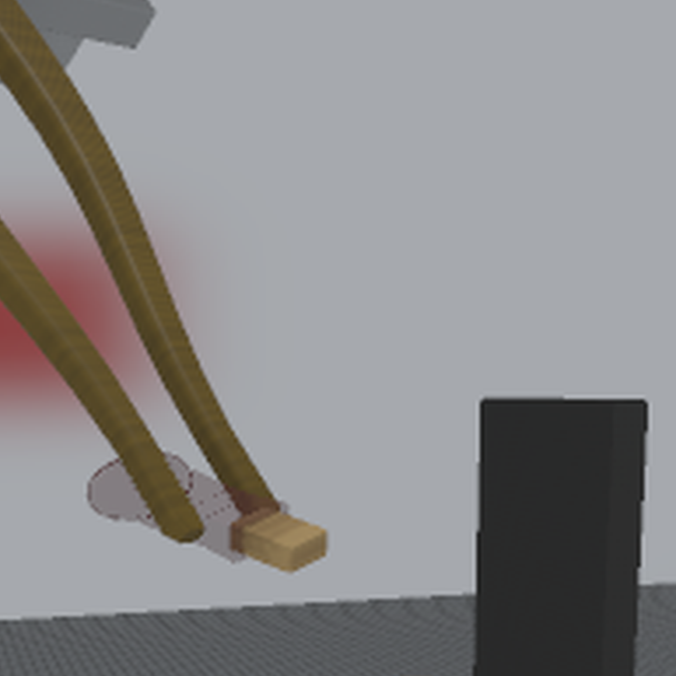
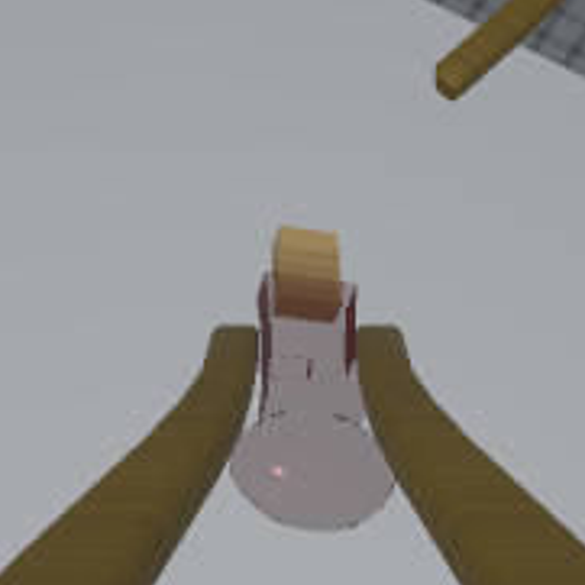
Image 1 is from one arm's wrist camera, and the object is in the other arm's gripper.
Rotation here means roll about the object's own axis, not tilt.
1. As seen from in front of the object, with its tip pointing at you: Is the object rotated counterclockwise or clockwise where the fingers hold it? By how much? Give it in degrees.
13.8 degrees counterclockwise

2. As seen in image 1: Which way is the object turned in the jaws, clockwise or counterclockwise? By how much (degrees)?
13.8 degrees counterclockwise

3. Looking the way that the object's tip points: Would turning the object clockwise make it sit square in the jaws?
No
